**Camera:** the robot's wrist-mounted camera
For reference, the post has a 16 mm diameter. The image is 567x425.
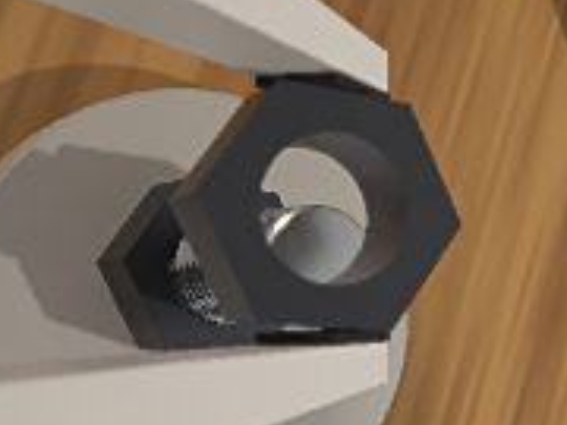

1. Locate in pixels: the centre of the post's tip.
(322, 264)
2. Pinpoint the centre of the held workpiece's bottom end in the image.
(299, 217)
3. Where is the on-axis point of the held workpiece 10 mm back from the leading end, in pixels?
(326, 211)
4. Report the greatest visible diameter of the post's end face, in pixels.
112 px
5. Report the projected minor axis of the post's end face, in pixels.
104 px
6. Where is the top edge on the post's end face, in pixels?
(315, 208)
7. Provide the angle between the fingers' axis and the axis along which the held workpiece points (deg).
43°
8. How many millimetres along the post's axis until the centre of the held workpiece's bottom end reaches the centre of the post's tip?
10 mm
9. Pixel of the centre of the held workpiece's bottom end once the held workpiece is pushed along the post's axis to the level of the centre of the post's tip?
(264, 221)
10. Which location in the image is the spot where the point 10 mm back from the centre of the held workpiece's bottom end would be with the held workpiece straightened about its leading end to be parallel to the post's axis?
(337, 212)
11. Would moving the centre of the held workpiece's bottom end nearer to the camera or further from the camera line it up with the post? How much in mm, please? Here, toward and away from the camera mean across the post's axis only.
further, 7 mm
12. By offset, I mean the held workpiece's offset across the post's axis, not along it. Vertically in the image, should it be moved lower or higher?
Lower
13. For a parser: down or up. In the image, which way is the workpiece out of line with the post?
up
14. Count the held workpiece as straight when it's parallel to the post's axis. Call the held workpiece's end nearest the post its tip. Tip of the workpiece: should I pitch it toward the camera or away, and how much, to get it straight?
Toward, 7°
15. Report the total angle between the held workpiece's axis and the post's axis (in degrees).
7°
